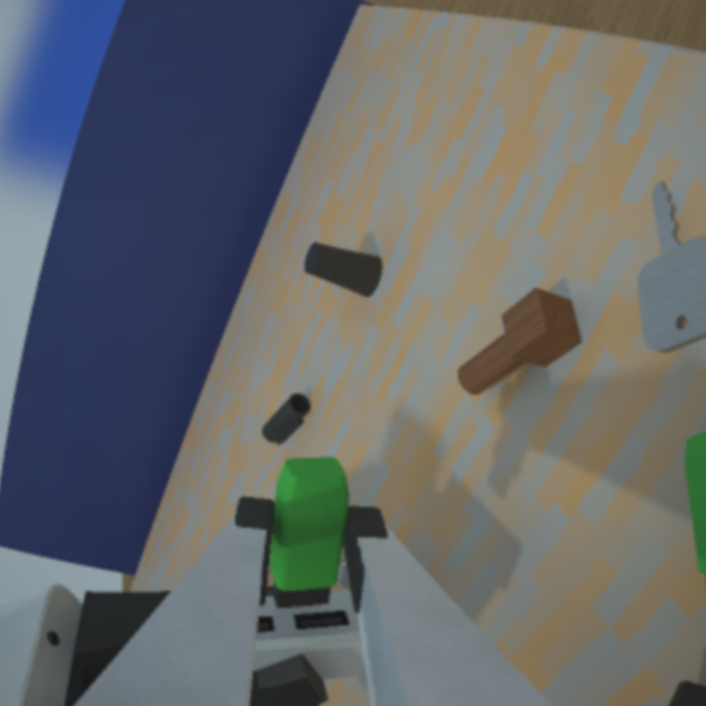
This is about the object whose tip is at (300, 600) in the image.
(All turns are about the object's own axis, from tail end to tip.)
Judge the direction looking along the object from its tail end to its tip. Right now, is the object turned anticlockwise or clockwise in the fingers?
Anticlockwise
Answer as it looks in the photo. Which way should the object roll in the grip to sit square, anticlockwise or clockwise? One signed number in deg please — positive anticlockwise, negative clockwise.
-15
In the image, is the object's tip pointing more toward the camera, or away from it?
Away
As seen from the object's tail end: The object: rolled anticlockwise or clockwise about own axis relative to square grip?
Anticlockwise
